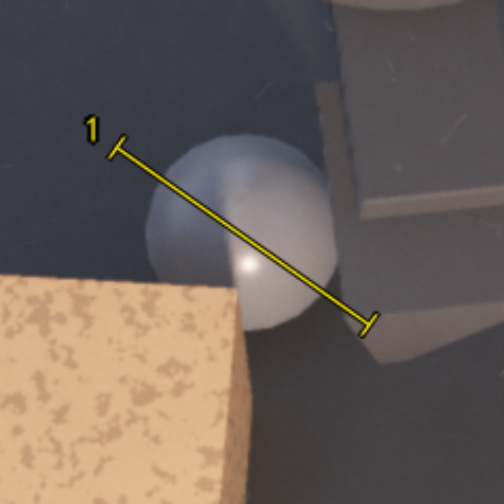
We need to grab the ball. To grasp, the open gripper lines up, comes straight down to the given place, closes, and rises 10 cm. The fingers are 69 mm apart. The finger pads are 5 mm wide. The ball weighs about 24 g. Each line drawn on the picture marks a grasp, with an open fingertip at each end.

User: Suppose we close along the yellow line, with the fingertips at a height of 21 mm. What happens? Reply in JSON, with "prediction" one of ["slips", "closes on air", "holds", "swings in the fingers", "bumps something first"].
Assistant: {"prediction": "holds"}
